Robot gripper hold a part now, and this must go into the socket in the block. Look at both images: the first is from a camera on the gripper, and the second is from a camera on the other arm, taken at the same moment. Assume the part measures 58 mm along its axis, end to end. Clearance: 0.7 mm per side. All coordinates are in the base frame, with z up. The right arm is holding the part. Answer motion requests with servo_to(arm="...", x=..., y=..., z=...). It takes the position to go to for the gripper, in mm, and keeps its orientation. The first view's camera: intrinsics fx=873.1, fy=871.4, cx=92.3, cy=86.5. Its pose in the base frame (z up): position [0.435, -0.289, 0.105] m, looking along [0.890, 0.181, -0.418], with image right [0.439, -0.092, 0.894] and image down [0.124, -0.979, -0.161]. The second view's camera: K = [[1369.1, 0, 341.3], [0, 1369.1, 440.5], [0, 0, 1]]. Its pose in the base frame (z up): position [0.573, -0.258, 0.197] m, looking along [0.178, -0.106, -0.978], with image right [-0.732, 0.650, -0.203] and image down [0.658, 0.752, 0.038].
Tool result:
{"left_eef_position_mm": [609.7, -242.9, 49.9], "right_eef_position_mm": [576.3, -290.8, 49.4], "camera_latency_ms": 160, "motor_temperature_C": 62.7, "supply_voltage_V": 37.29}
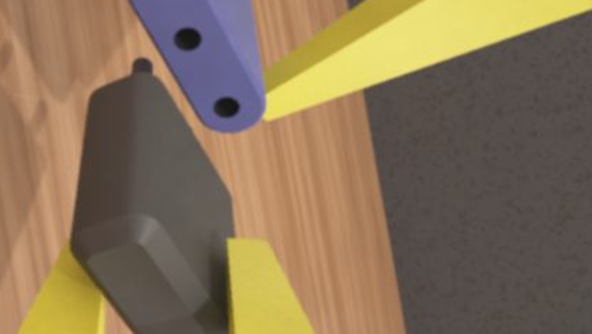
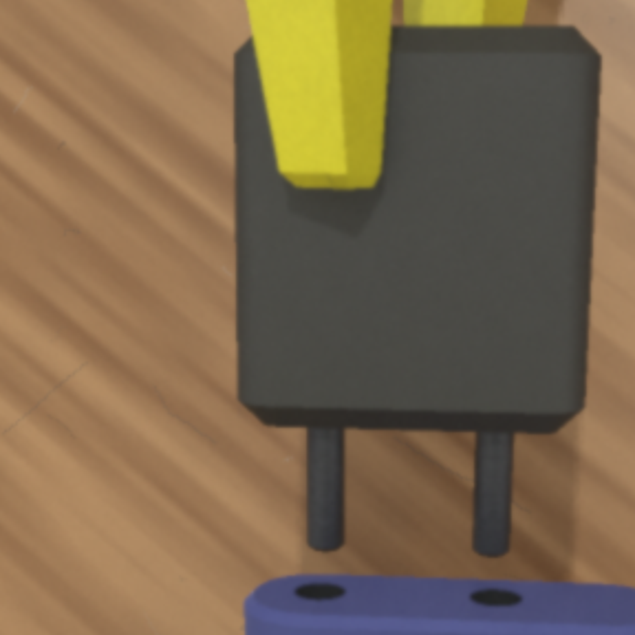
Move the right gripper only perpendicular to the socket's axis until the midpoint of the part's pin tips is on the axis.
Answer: servo_to(arm="right", x=576.4, y=-288.3, z=59.5)
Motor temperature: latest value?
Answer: 62.7 C
